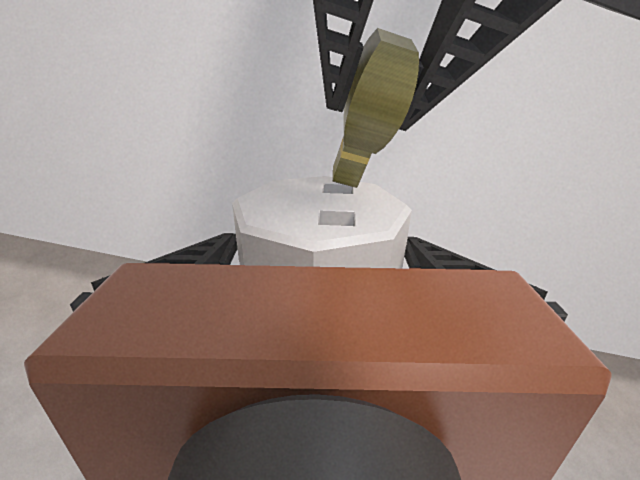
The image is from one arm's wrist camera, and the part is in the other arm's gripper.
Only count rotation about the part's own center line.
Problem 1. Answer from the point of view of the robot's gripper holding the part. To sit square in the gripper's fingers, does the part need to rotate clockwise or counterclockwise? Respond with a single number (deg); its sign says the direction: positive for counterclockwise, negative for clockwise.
0.0
